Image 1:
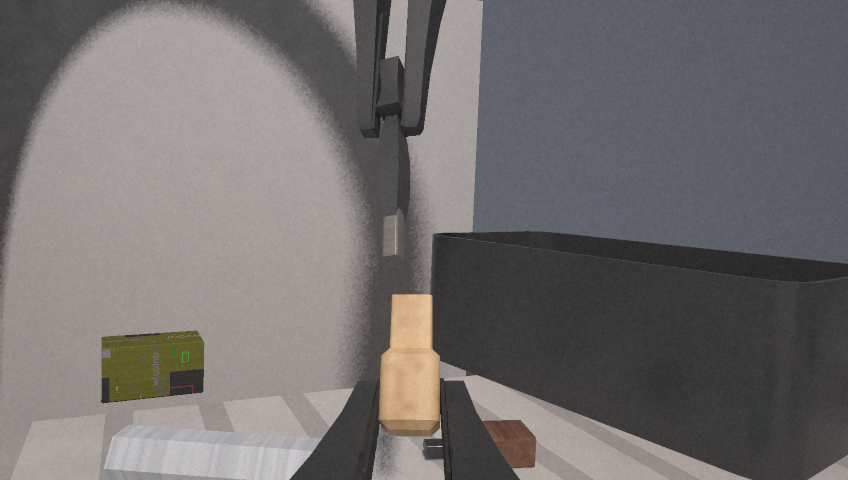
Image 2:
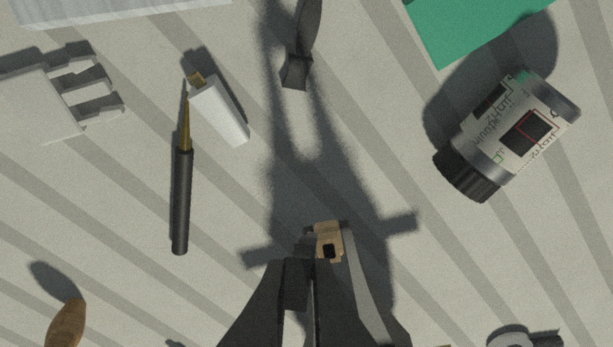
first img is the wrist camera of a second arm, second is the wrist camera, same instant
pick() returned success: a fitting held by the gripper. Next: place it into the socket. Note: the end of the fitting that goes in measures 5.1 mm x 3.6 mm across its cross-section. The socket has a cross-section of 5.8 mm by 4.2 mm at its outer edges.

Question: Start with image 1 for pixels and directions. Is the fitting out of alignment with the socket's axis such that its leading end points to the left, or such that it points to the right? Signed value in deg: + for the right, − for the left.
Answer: 1
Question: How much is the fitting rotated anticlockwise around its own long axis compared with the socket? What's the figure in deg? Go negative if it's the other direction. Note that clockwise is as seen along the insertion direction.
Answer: -15
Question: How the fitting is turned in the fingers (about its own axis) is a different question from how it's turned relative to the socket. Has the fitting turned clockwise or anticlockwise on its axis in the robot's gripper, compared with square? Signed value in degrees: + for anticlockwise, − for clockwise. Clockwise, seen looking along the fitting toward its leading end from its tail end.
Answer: -8
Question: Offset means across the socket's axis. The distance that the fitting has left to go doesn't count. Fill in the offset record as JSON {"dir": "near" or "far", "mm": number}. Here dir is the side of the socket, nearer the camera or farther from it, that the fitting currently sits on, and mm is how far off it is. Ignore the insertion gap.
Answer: {"dir": "far", "mm": 8.9}
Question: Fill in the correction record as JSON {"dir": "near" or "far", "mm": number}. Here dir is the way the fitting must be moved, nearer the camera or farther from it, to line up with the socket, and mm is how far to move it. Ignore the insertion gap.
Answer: {"dir": "near", "mm": 8.9}
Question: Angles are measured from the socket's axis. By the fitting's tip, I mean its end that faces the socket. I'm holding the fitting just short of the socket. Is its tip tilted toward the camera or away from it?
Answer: Toward the camera.
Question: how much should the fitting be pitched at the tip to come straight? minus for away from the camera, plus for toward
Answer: -5°
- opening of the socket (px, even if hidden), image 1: (412, 302)
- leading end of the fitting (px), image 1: (393, 260)
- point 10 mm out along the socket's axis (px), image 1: (414, 254)
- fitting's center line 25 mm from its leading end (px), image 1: (394, 164)
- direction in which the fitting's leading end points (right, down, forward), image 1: [0.01, 0.86, -0.50]
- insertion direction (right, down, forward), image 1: [-0.02, 0.91, -0.42]
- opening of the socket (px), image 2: (329, 251)
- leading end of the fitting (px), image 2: (312, 239)
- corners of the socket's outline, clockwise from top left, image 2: (322, 244), (333, 242), (336, 258), (324, 259)
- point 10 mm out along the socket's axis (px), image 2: (329, 260)
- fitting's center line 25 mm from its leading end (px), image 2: (306, 255)
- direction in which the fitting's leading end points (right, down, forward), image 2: [0.08, -0.02, 1.00]
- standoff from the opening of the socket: 12.1 mm
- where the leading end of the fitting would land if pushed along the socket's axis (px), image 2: (312, 230)
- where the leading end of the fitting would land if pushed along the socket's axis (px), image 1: (391, 315)
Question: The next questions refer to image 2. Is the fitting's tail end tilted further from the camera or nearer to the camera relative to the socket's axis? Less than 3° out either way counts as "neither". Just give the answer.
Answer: nearer
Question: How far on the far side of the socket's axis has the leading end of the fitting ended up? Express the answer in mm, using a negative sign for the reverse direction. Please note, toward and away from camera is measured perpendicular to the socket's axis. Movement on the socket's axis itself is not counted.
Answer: -7.8
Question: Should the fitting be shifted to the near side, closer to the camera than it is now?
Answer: No
